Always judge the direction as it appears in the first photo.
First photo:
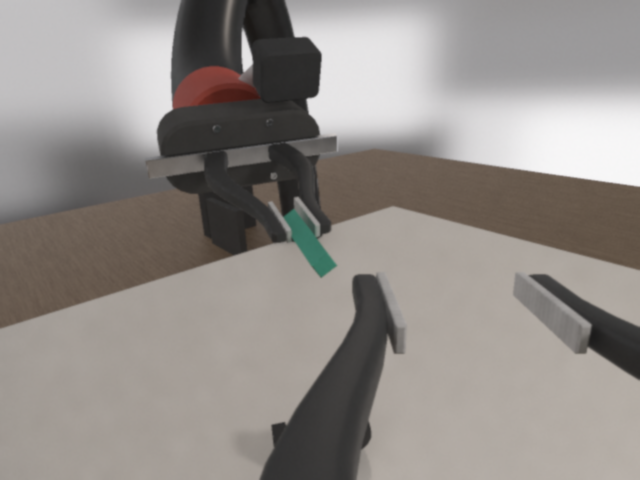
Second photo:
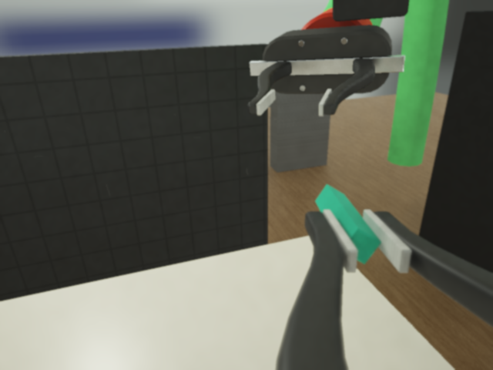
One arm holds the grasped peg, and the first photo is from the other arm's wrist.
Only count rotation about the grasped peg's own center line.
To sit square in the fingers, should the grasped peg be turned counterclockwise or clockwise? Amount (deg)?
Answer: 31° clockwise
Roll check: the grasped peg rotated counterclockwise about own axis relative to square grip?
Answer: Yes
